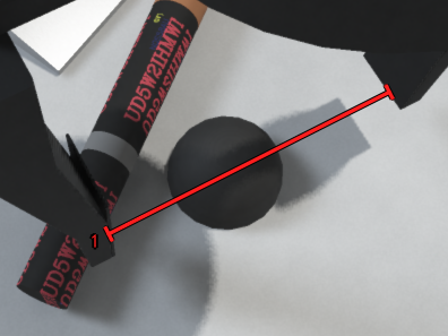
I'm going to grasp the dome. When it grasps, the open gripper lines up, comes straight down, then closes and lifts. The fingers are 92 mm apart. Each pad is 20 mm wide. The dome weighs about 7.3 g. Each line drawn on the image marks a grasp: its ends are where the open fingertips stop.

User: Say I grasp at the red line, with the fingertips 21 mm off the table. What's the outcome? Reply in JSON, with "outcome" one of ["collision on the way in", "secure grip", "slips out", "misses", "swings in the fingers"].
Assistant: {"outcome": "misses"}
